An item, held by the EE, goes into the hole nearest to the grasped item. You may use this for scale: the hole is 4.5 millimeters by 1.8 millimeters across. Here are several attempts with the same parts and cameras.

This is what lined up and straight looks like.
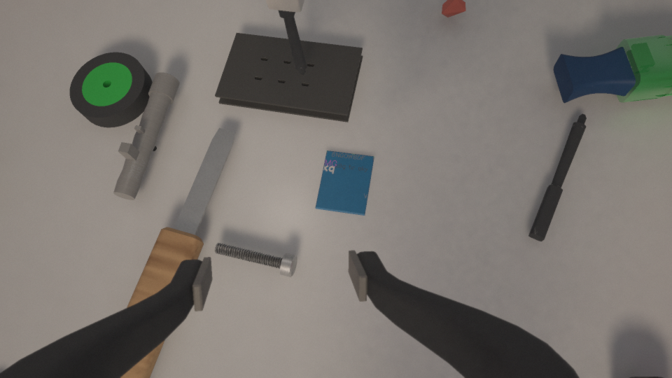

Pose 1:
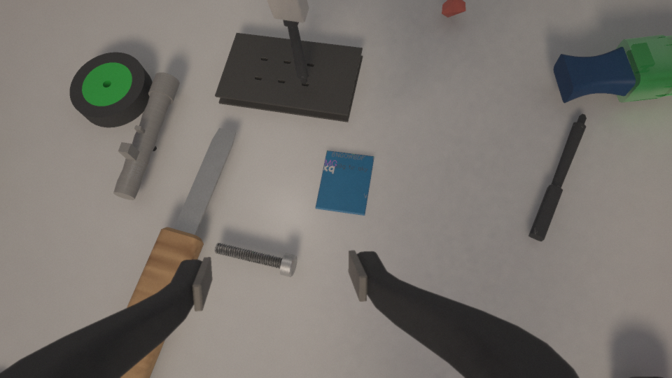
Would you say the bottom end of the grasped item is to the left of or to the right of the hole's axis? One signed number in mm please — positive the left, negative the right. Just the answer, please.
0.4
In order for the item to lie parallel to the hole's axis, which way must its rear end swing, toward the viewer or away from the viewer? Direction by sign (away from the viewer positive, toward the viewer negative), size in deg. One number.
-2
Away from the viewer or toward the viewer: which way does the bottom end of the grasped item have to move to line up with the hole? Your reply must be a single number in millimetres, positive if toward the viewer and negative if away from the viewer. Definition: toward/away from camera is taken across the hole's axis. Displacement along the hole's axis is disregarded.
-0.9
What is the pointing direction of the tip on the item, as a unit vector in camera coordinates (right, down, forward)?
[0.07, 0.41, 0.91]

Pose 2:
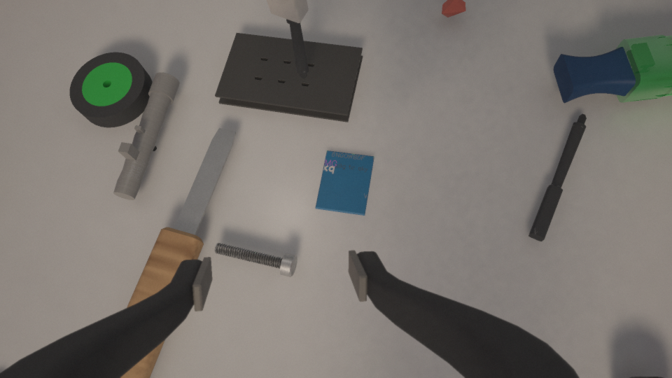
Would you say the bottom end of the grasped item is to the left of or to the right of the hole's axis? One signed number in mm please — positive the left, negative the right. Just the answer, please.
-0.2
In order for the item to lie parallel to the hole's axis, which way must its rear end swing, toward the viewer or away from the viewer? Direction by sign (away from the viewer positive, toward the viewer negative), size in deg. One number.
1
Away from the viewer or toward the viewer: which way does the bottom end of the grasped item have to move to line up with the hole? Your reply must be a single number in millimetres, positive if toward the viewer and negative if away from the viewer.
-2.3
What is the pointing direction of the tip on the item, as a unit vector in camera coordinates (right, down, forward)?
[0.04, 0.36, 0.93]
